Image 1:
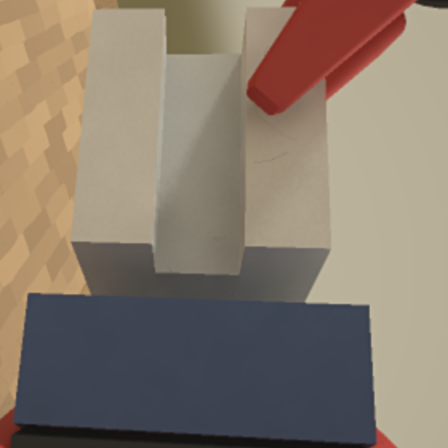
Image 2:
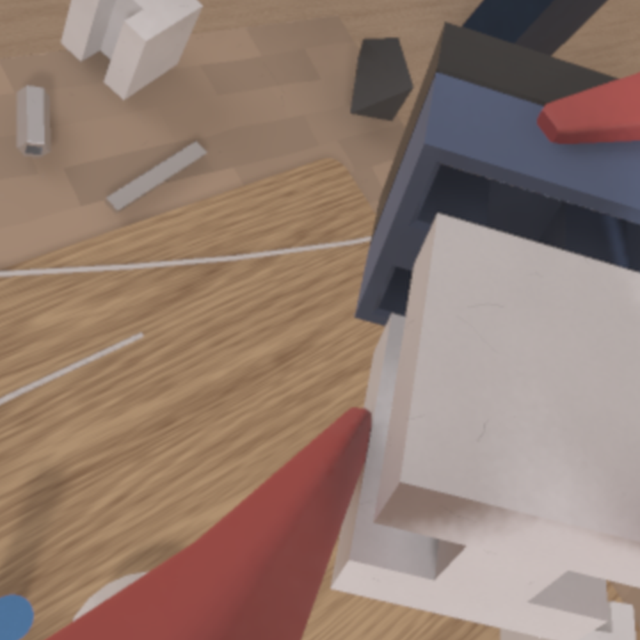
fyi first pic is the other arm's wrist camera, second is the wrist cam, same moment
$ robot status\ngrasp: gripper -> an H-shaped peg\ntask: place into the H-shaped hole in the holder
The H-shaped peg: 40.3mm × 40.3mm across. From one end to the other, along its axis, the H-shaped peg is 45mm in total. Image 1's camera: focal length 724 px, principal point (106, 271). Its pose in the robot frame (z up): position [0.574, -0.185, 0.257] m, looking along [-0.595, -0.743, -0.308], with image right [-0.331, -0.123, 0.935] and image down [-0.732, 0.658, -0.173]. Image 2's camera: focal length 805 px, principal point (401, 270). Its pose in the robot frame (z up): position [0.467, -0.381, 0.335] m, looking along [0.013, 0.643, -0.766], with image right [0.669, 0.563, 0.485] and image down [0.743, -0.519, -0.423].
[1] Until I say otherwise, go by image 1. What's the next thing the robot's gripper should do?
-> It's lined up and straight, so push it straight in.

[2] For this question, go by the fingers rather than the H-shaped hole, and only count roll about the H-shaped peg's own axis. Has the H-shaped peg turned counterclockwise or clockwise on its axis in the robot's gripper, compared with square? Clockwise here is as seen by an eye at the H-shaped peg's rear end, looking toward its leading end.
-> Clockwise

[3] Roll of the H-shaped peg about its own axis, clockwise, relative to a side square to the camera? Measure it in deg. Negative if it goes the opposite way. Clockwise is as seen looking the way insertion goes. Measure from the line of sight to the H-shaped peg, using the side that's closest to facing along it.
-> 0
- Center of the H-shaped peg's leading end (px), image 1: (196, 287)
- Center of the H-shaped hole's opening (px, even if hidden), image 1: (192, 342)
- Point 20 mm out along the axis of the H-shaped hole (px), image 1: (195, 238)
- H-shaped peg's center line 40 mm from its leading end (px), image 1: (202, 99)
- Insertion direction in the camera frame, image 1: [-0.07, 0.94, -0.34]
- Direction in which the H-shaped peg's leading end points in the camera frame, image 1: [-0.07, 0.94, -0.34]
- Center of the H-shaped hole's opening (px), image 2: (511, 278)
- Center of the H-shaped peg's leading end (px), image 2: (511, 320)
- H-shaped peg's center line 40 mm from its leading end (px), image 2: (500, 538)
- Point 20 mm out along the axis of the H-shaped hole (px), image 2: (507, 367)
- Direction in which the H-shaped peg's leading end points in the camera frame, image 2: [0.13, -0.75, 0.65]
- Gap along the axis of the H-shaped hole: 10.3 mm
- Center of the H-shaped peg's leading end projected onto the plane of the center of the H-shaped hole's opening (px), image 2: (513, 277)
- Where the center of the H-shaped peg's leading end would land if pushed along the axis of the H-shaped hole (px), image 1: (194, 342)
